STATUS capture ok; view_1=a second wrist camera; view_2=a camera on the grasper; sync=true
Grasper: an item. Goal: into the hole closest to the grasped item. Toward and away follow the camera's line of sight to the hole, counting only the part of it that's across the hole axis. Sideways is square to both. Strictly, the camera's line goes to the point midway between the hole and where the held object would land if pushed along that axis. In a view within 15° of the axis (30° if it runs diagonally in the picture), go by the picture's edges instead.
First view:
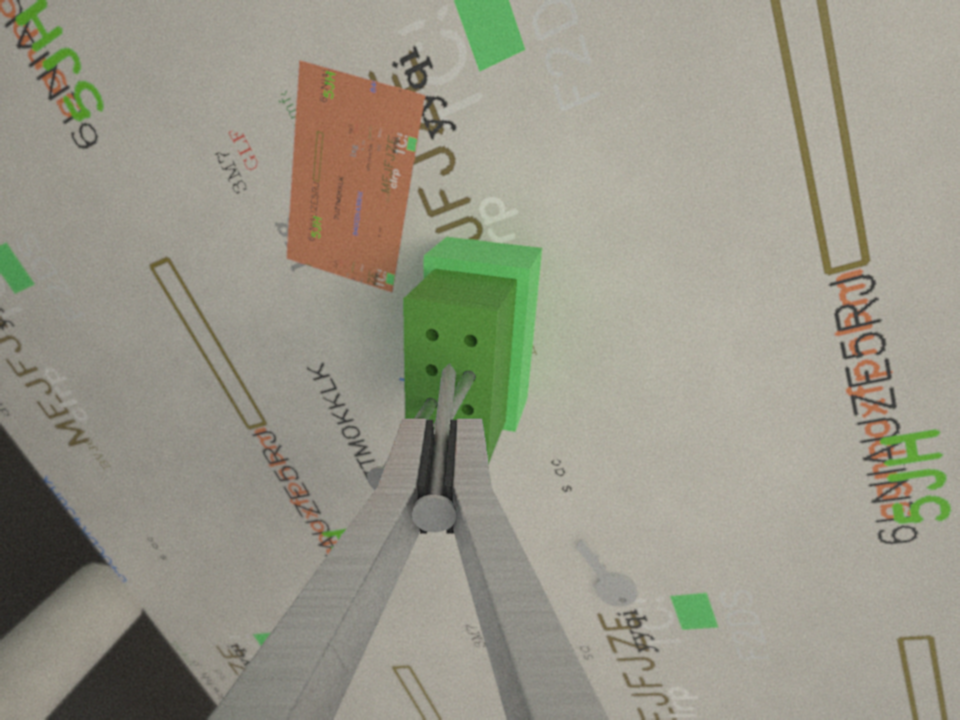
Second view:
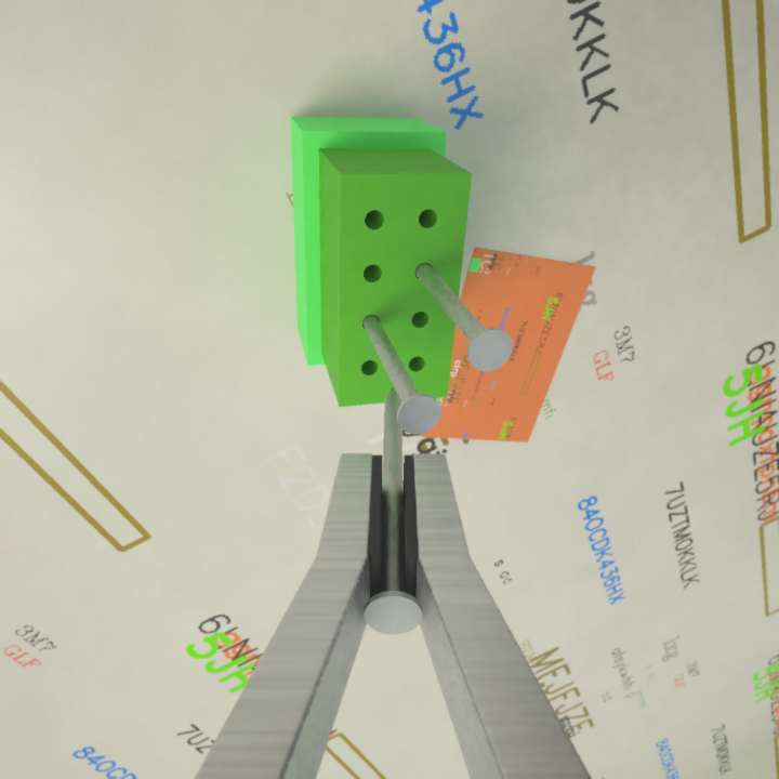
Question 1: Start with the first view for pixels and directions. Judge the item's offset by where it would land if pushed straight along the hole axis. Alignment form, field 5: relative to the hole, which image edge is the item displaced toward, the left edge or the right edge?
Left edge
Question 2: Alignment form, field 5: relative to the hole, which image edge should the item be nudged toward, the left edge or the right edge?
Right edge
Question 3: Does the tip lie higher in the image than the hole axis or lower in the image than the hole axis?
lower
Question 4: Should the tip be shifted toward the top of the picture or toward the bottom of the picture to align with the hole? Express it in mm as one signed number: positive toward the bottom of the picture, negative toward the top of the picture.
-1.8
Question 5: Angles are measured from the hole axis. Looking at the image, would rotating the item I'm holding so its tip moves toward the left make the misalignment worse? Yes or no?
Yes
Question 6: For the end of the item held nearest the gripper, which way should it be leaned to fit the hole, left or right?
left
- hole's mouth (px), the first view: (470, 340)
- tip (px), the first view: (449, 364)
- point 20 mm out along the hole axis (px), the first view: (454, 366)
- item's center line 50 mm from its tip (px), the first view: (440, 456)
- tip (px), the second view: (393, 387)
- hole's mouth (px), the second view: (369, 367)
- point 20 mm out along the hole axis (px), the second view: (386, 405)
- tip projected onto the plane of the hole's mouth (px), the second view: (379, 360)
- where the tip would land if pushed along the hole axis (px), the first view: (462, 344)
